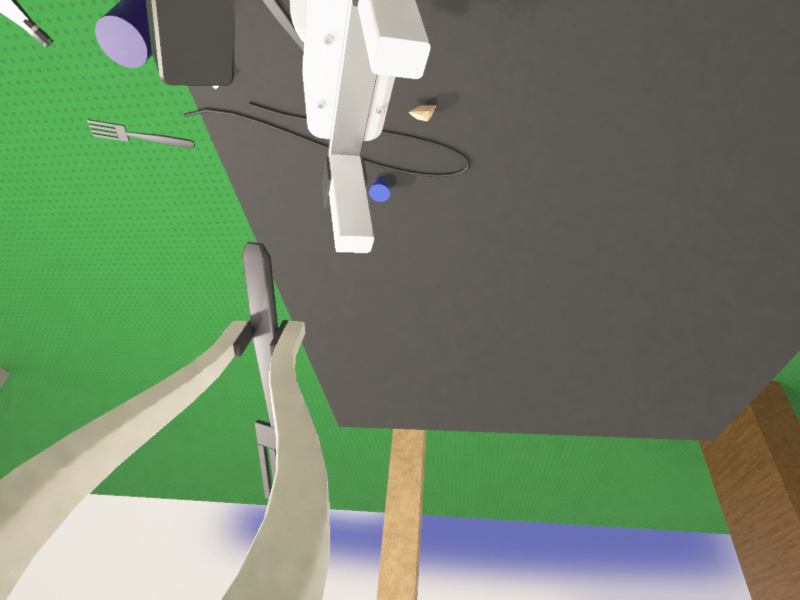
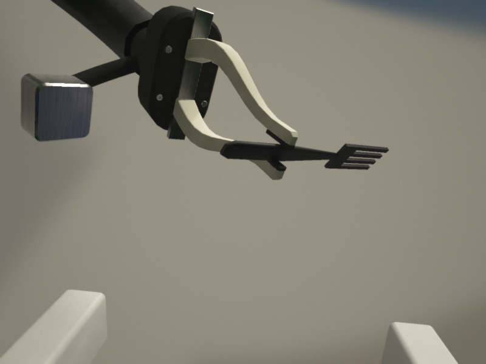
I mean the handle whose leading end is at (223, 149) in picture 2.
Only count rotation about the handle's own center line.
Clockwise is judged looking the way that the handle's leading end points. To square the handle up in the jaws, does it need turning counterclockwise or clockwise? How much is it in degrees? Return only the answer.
clockwise, 22°

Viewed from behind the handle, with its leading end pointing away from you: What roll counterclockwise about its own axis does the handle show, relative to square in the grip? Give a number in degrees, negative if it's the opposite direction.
22
